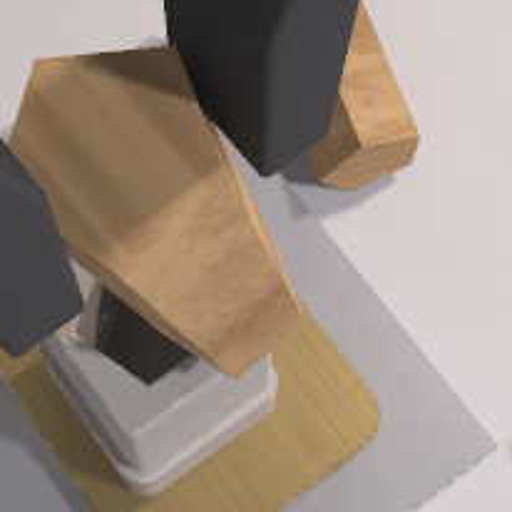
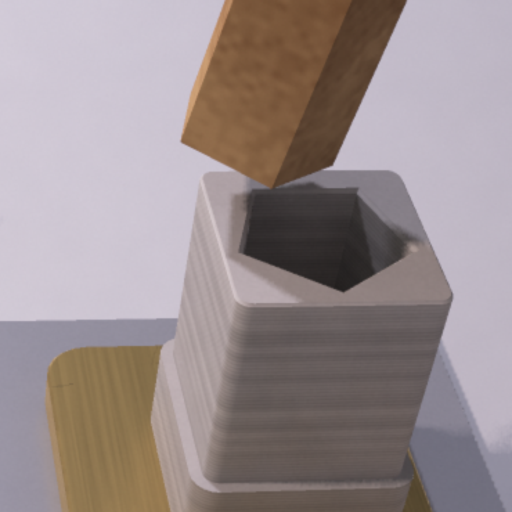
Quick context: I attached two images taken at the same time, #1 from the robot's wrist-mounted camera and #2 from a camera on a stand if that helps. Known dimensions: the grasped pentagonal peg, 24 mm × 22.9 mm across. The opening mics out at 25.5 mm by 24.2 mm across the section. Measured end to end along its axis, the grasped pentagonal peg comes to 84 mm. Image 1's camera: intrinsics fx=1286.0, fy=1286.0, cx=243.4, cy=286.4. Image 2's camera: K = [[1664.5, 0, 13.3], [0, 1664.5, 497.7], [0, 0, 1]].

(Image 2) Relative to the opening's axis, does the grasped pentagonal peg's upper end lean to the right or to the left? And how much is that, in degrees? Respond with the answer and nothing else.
right, 11°
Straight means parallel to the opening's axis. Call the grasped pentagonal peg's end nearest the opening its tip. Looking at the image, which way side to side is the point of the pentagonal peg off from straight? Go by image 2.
Left
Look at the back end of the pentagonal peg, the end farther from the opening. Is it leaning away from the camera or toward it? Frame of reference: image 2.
Away
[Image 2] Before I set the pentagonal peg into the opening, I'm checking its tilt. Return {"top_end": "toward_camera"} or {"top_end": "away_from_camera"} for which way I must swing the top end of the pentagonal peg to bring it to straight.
{"top_end": "toward_camera"}
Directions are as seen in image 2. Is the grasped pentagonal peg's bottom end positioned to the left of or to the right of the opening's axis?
left
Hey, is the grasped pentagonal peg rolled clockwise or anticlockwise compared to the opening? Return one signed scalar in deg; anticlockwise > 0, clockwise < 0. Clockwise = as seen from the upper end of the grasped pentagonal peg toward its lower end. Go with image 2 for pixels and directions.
2
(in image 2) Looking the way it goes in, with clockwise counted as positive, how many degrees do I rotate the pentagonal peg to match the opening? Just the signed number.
+2
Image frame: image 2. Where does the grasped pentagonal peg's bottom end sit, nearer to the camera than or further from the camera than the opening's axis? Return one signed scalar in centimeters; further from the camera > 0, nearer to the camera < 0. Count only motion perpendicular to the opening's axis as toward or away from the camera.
0.65
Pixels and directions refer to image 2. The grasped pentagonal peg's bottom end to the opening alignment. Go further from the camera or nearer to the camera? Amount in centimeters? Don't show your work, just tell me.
nearer, 0.65 cm
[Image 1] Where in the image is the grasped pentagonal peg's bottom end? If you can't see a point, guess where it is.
(232, 304)
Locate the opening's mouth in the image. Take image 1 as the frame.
(148, 309)
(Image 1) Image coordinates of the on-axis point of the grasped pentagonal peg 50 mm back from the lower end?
(172, 229)
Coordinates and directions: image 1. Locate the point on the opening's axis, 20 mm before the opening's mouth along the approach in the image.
(142, 270)
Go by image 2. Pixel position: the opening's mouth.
(322, 233)
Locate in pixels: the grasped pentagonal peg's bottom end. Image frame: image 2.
(251, 139)
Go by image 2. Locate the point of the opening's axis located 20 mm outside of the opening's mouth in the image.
(349, 115)
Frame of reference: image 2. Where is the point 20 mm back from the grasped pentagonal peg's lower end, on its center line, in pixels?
(300, 17)
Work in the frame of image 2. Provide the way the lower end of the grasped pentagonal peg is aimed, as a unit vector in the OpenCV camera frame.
[-0.25, 0.70, 0.67]
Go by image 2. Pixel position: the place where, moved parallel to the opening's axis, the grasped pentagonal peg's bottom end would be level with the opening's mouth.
(241, 193)
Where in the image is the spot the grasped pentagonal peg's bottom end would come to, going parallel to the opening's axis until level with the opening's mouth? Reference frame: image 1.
(231, 321)
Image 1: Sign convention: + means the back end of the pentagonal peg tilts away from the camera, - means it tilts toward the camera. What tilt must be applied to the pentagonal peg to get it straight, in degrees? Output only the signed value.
+6
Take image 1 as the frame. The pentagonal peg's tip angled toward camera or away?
away
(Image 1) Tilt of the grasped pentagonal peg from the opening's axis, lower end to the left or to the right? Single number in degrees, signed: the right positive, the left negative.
10
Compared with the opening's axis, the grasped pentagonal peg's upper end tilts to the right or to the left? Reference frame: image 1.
left
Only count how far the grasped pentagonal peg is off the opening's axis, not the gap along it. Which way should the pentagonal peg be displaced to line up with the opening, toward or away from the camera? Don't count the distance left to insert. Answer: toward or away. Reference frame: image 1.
away
